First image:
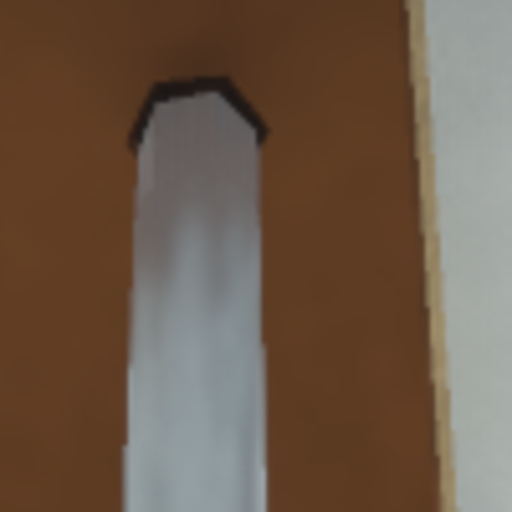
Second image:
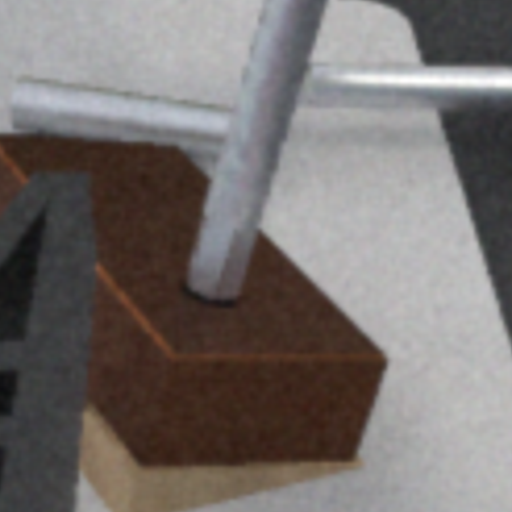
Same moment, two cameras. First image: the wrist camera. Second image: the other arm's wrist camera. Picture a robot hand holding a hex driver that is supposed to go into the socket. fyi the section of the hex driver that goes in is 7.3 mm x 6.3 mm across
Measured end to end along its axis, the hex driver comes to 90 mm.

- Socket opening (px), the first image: [197, 136]
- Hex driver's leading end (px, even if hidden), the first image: [197, 140]
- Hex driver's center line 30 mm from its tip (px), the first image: [195, 432]
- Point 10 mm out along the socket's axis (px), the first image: [196, 225]
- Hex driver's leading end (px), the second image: [211, 288]
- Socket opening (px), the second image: [210, 292]
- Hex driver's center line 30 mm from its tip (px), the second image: [276, 67]
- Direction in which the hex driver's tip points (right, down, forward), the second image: [-0.28, 0.88, 0.39]
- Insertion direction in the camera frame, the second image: [-0.28, 0.88, 0.39]
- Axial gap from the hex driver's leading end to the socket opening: 0 mm
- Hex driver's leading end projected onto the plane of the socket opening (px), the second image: [210, 292]
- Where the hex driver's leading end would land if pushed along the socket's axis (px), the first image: [197, 136]
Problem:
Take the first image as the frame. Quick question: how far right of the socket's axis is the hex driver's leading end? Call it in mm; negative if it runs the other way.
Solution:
0
